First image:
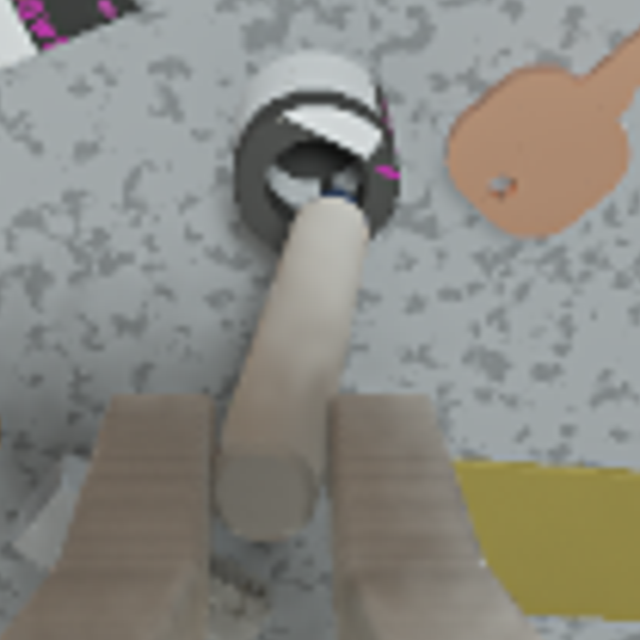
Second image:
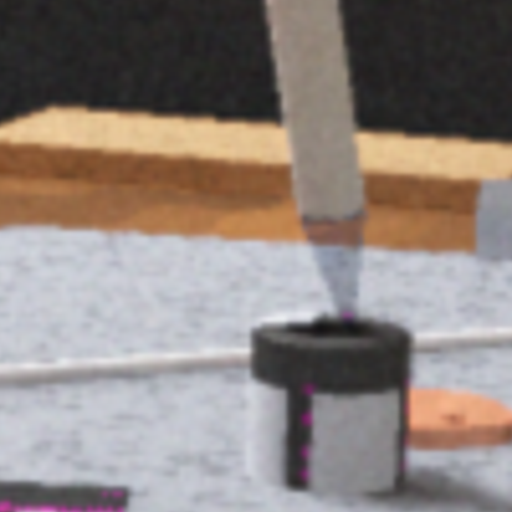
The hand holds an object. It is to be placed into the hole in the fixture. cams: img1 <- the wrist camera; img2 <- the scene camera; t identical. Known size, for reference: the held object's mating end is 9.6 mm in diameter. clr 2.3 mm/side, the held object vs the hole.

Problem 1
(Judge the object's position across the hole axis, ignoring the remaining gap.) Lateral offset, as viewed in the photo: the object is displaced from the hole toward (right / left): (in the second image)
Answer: Right
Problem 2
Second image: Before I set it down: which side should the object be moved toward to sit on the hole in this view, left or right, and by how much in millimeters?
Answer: Left, 2.1 millimeters
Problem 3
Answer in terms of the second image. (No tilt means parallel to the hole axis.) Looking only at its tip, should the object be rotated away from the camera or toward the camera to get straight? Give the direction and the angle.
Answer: Toward the camera, 3°
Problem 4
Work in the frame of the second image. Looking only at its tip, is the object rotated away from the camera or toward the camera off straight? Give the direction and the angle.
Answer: Away from the camera, 3°
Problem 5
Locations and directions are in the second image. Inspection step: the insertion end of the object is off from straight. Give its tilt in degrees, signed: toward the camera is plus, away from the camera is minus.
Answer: -3°
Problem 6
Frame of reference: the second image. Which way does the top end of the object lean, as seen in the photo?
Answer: Left
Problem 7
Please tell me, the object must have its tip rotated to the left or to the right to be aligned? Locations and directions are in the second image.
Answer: To the left.
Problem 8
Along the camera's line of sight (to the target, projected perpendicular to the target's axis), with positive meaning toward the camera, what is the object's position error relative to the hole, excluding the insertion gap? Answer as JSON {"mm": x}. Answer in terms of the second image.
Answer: {"mm": -2.7}
